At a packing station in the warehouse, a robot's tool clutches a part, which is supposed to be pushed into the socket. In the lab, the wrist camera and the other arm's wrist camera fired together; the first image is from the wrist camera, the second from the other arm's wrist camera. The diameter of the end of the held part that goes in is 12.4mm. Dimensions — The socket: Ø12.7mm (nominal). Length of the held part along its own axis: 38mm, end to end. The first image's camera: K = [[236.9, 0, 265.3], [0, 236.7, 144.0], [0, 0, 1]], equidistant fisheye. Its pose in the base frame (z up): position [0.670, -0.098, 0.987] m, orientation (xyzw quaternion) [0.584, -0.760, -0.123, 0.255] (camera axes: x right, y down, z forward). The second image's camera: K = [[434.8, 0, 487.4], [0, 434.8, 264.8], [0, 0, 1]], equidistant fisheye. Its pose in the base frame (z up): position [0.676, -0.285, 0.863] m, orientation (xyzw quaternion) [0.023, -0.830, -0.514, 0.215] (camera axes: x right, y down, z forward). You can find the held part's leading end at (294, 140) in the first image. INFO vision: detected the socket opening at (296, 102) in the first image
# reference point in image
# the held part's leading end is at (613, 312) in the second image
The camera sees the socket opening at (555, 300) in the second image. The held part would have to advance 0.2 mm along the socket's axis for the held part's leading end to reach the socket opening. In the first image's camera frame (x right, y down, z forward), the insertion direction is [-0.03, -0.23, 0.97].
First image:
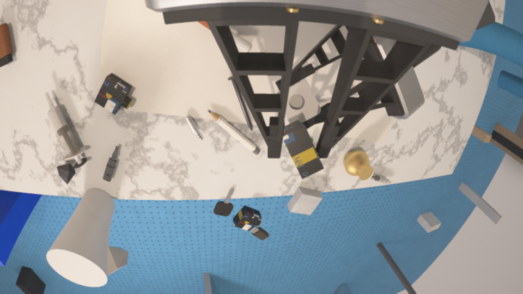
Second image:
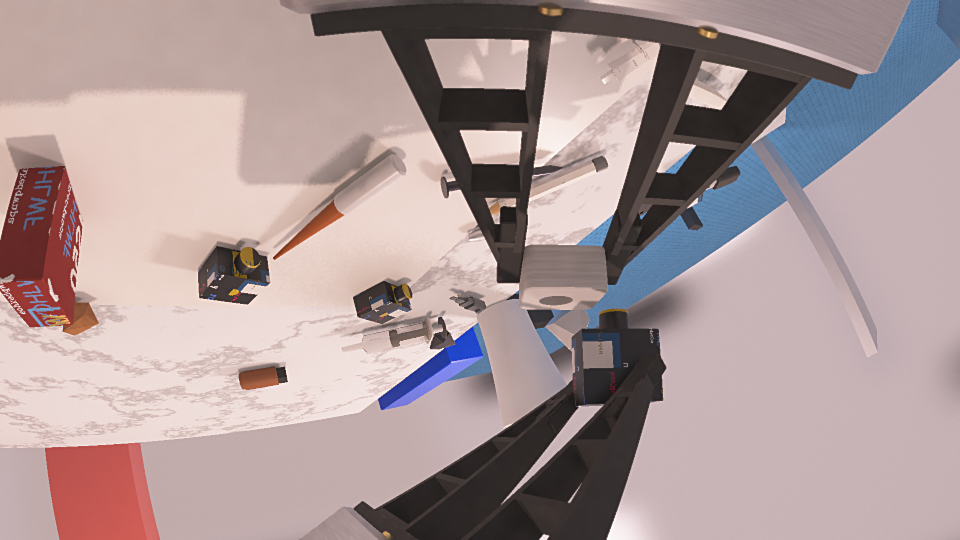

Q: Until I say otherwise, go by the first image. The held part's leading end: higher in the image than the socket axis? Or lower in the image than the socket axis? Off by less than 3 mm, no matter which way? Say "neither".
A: lower

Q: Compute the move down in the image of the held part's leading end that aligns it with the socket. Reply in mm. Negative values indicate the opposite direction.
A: -31.3

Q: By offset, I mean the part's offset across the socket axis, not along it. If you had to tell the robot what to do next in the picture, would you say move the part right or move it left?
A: I'd say move it right.

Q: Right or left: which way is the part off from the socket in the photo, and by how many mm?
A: Left, 0.9 mm
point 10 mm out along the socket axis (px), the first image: (299, 102)
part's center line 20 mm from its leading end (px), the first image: (299, 146)
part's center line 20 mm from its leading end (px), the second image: (615, 359)
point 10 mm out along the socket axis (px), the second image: (556, 327)
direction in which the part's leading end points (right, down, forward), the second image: [0.01, -0.93, 0.35]
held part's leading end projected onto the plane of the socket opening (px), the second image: (613, 311)
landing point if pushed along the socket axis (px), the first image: (294, 140)

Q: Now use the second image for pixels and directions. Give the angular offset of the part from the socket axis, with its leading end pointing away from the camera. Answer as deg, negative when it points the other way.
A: 0
